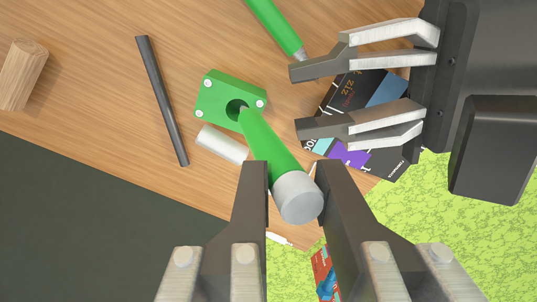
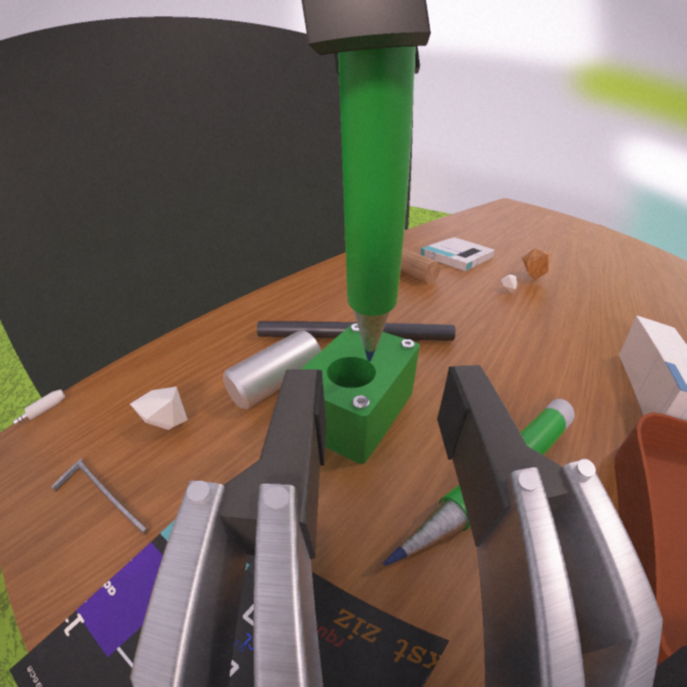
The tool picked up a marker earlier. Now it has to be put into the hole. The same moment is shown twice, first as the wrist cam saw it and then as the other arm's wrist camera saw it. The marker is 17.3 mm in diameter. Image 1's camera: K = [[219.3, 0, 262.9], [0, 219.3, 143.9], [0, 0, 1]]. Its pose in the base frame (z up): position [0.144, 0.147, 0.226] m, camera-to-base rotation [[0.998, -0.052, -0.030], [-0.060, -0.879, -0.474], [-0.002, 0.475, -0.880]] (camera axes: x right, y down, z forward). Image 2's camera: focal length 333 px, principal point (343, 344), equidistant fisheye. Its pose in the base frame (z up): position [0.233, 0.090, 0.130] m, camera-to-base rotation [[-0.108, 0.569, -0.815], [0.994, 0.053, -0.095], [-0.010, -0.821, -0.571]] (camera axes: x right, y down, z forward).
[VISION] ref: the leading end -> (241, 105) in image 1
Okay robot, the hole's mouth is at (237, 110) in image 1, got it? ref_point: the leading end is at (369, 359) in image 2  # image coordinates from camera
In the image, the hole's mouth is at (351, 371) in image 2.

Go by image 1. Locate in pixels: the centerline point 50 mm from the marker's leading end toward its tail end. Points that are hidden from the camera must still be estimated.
(254, 127)
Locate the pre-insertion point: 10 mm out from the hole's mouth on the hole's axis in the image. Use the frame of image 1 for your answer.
(236, 114)
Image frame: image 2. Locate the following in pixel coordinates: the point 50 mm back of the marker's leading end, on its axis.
(373, 262)
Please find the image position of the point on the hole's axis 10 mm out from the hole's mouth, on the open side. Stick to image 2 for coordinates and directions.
(351, 353)
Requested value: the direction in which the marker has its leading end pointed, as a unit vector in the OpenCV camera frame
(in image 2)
[0.03, 0.64, 0.77]
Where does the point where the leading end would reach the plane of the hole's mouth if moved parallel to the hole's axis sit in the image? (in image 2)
(368, 379)
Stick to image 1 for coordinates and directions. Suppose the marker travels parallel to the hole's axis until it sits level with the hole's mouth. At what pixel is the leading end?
(242, 101)
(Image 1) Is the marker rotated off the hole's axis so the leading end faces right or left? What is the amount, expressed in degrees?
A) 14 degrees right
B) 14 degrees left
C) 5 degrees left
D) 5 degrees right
B
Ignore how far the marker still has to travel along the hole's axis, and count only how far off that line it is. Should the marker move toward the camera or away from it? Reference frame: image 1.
away
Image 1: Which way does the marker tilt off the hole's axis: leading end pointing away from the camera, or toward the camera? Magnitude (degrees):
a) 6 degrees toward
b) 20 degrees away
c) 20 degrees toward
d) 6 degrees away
d
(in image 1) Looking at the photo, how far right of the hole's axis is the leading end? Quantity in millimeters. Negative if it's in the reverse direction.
1.7
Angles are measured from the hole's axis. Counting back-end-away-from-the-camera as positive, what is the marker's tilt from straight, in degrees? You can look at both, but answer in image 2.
-15 degrees
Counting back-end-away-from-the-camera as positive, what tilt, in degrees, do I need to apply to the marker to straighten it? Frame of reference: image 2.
15 degrees
